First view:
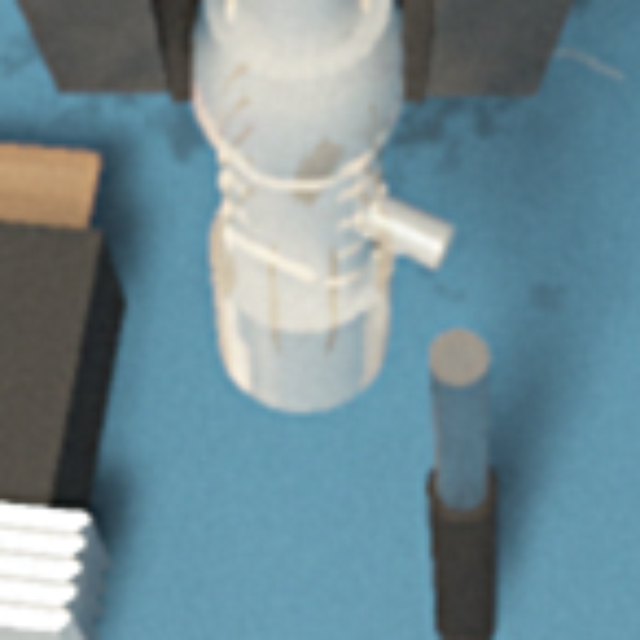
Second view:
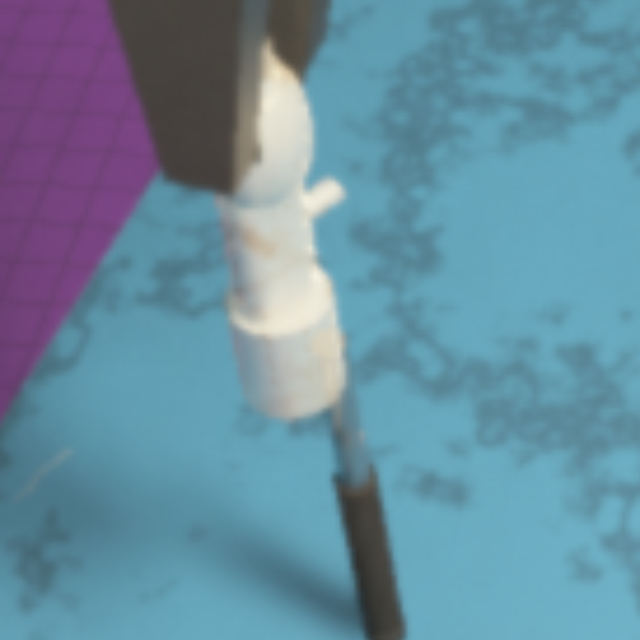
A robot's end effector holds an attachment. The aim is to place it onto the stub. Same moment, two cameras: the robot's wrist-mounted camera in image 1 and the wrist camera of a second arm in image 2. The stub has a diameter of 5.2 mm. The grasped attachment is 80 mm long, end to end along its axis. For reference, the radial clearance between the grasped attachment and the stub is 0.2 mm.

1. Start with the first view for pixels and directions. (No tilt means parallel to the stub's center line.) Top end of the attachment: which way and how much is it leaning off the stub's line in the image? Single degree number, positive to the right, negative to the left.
3°
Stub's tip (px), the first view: (458, 357)
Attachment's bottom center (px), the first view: (303, 332)
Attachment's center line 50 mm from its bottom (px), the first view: (298, 46)
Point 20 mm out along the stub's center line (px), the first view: (456, 265)
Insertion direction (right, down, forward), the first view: [0.07, 0.49, 0.87]
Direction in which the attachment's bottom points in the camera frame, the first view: [0.01, 0.49, 0.87]
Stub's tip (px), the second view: (328, 342)
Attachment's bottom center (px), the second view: (293, 380)
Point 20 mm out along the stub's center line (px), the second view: (311, 256)
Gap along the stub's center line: 7.7 mm
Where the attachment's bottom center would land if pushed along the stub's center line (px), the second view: (300, 412)
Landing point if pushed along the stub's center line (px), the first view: (309, 365)

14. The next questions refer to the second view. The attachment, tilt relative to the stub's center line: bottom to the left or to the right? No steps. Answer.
Left
